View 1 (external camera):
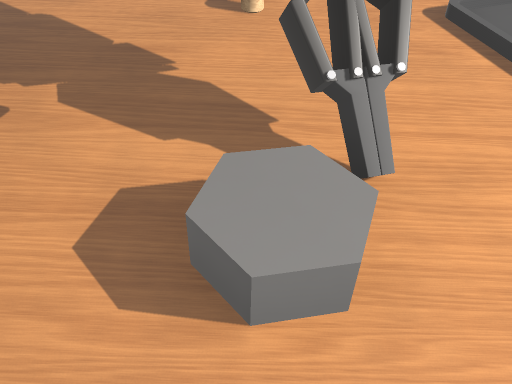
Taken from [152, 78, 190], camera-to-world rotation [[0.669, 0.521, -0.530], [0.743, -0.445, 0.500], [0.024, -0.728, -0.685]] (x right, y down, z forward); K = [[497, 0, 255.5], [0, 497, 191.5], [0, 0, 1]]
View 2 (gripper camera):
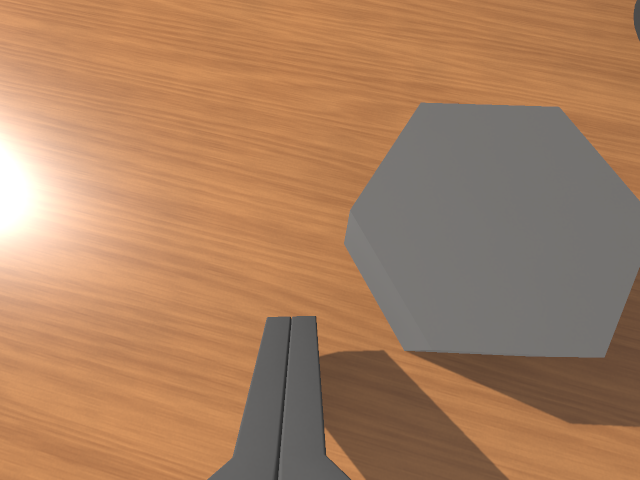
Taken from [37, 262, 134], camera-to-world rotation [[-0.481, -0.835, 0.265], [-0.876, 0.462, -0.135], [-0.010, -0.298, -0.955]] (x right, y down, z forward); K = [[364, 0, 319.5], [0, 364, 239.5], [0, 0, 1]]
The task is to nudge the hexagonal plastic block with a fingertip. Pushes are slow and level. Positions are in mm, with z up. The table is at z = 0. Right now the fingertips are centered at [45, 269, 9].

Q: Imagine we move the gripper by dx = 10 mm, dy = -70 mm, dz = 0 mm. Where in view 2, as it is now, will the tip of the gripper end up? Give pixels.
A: [451, 221]

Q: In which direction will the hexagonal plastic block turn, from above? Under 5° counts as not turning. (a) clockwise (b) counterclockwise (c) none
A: a
